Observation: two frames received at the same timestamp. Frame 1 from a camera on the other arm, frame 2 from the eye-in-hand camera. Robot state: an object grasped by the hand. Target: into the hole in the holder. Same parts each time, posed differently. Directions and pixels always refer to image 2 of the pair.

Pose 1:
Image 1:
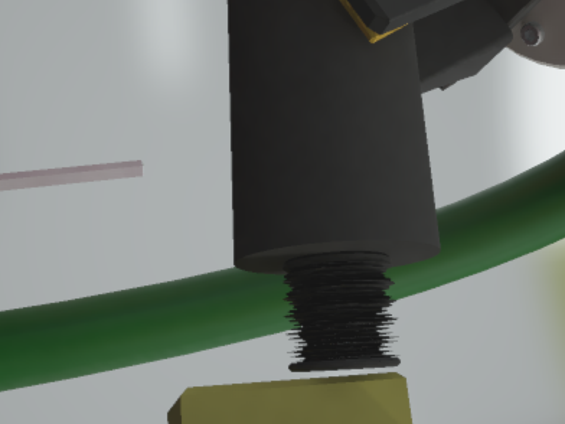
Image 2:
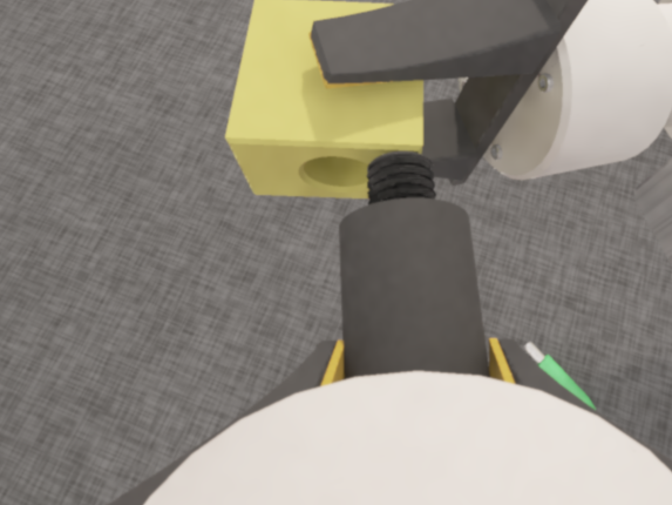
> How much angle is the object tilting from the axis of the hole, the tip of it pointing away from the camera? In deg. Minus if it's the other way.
1

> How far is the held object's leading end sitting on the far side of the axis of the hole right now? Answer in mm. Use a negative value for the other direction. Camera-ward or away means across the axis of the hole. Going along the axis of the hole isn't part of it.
-9

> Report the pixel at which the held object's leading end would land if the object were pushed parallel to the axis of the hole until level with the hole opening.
(399, 162)

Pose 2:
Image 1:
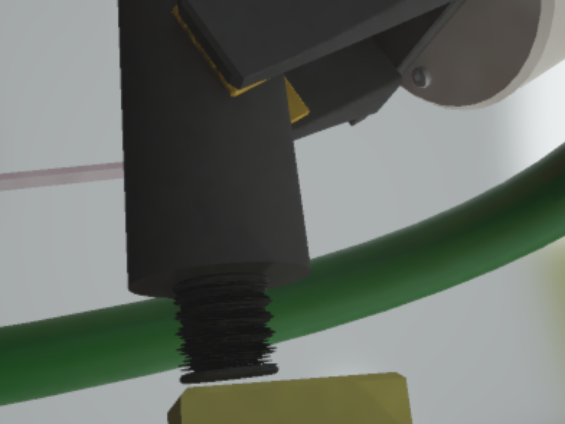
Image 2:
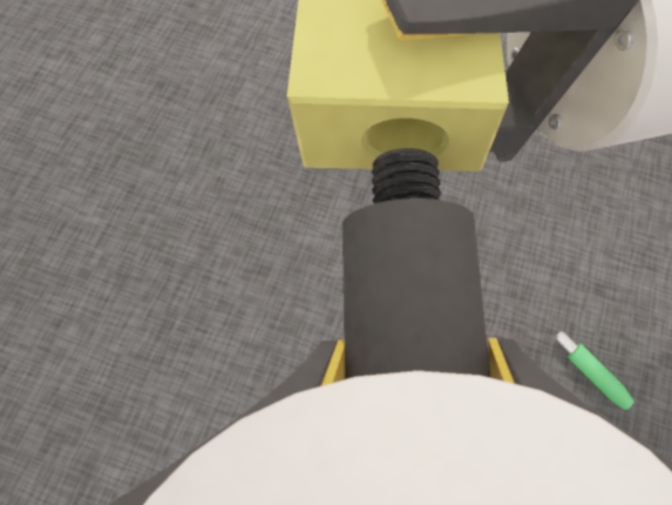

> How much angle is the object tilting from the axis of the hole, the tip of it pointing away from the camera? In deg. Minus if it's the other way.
-2

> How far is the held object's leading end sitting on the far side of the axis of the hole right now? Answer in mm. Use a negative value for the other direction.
6

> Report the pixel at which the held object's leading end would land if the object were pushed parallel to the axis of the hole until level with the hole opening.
(404, 154)

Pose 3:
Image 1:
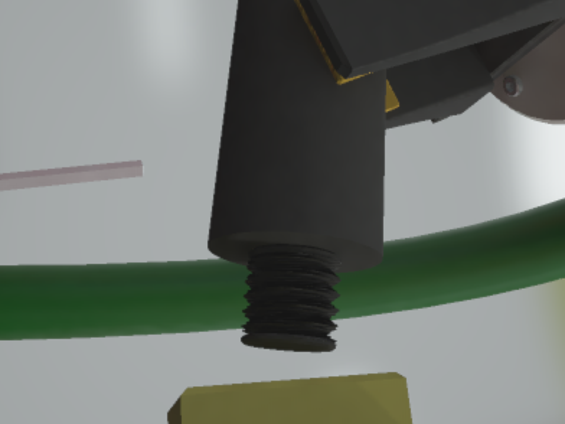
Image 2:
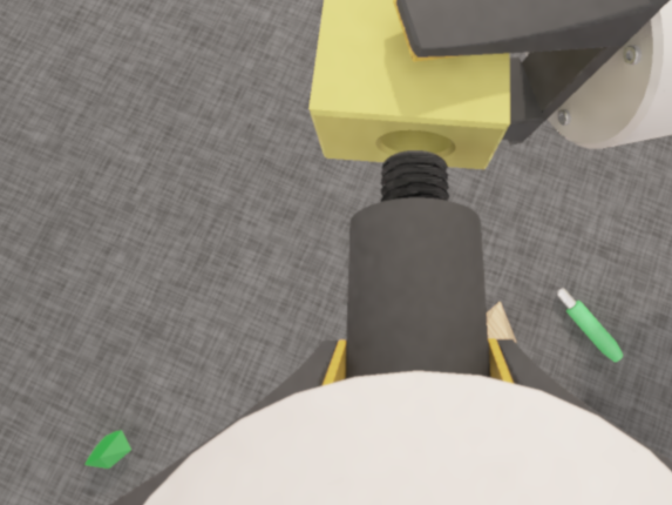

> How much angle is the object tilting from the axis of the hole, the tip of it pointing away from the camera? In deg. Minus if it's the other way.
9

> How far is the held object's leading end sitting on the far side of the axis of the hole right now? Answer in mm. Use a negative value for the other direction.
-4

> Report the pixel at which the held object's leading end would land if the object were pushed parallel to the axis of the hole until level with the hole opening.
(415, 139)

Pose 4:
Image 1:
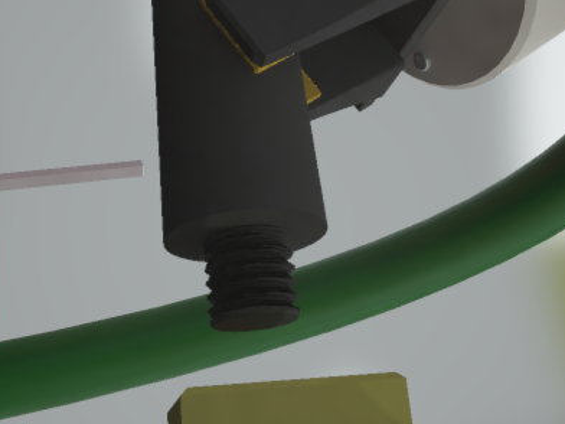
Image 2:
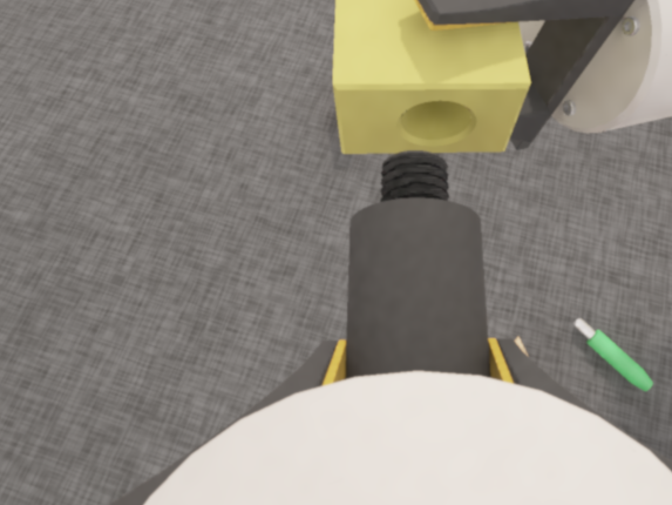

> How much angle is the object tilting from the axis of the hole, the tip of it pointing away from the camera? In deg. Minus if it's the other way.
-1

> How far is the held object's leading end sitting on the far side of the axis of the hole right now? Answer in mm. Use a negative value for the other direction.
-1

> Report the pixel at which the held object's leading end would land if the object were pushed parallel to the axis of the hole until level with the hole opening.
(412, 124)
